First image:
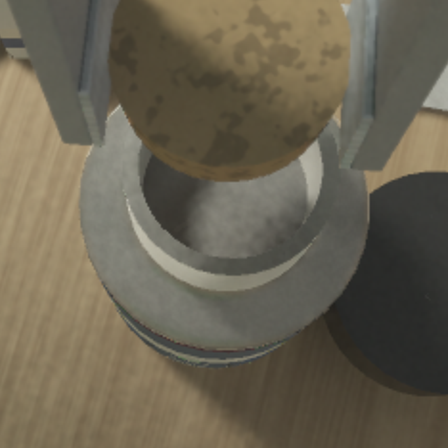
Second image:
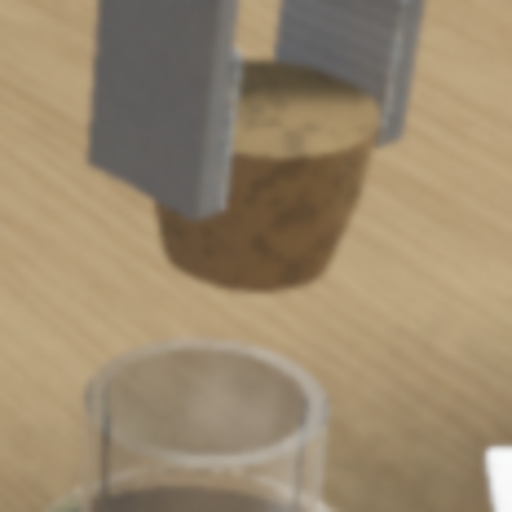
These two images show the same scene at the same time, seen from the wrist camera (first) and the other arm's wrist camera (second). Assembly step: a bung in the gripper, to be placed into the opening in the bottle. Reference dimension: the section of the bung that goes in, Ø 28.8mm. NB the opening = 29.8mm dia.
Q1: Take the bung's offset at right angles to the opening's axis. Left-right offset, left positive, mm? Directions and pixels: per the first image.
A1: 1.7 mm

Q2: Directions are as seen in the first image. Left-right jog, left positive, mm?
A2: -1.7 mm

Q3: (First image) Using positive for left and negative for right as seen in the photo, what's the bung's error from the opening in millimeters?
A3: +1.7 mm

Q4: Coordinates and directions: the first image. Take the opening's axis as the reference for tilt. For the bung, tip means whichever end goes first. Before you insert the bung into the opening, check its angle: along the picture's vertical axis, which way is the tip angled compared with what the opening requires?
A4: Down

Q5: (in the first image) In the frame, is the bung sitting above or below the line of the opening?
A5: Above

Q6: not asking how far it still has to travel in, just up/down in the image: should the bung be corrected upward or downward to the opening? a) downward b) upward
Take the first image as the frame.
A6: a

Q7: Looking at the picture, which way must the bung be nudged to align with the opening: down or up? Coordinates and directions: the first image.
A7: Down
